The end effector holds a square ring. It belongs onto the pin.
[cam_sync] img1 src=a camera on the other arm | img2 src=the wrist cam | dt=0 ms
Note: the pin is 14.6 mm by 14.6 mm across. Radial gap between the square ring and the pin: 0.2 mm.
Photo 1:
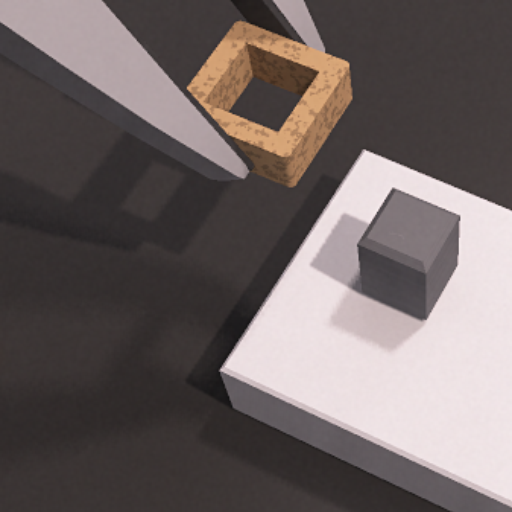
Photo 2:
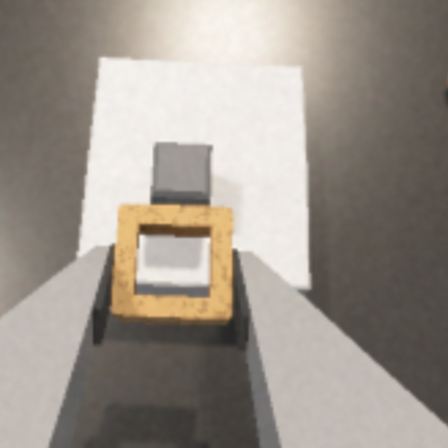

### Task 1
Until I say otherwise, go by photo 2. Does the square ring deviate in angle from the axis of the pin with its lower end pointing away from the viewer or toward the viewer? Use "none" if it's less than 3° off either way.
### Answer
none

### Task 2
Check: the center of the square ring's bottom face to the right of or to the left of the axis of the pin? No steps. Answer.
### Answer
left

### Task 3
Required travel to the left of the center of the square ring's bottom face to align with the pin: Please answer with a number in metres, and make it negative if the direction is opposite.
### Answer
-0.001

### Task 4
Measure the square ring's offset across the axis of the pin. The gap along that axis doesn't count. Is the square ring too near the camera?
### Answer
Yes

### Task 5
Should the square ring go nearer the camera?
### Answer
No

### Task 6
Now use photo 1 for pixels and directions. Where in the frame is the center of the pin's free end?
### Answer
[408, 225]

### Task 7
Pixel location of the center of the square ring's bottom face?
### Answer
[268, 119]

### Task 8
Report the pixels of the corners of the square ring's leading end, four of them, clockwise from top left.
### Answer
[245, 53], [354, 96], [293, 190], [179, 143]

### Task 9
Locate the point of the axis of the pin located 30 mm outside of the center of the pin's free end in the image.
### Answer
[406, 125]

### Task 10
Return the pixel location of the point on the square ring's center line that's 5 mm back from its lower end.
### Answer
[264, 101]

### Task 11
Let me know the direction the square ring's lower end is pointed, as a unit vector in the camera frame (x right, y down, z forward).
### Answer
[-0.02, 0.45, 0.89]

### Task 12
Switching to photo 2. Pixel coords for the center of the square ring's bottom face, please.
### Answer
[173, 270]

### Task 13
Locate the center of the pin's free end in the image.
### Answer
[182, 168]

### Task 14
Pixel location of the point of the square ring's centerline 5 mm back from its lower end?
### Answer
[173, 265]

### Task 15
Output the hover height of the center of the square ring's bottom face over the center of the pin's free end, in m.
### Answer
0.014 m

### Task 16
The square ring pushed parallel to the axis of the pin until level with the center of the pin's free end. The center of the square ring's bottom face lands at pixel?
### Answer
[172, 284]

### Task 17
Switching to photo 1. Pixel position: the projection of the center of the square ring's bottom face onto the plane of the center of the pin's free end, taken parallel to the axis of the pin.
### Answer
[277, 165]

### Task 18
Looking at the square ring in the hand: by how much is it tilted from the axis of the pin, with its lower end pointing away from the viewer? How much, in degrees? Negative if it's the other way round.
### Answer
0

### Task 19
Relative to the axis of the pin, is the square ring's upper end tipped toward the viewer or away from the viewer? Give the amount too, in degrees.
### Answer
0°
